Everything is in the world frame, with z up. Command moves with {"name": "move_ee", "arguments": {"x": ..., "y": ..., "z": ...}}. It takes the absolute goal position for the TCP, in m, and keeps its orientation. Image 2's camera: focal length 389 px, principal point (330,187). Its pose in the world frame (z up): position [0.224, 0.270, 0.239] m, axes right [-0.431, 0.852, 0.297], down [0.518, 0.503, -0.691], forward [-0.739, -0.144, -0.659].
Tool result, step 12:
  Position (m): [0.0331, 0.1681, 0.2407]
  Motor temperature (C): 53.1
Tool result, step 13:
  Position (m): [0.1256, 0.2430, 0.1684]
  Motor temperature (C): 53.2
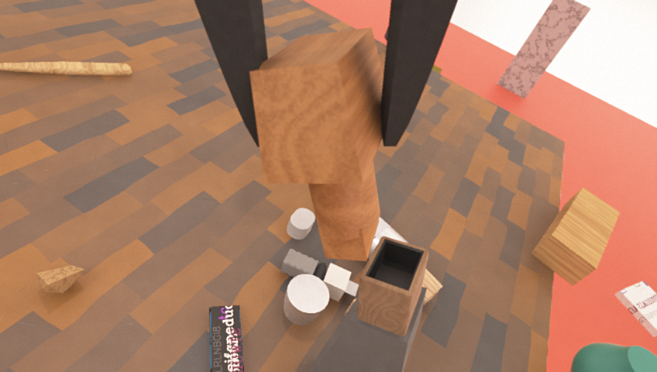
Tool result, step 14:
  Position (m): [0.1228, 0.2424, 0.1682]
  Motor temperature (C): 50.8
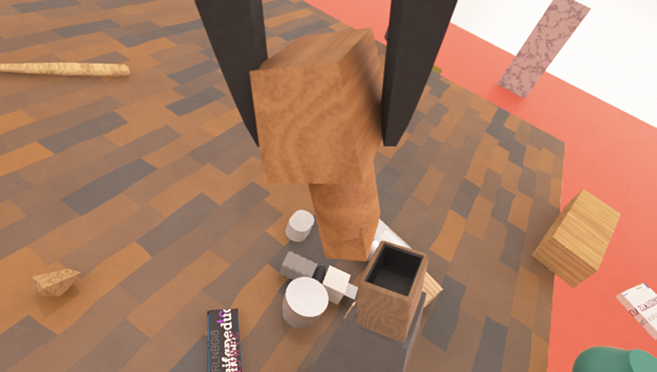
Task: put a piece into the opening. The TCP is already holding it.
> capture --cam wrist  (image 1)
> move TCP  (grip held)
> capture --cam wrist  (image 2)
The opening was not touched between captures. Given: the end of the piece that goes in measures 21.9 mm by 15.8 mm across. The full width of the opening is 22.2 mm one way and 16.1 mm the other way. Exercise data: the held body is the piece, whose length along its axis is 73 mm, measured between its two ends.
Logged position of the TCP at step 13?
[0.1256, 0.2430, 0.1684]
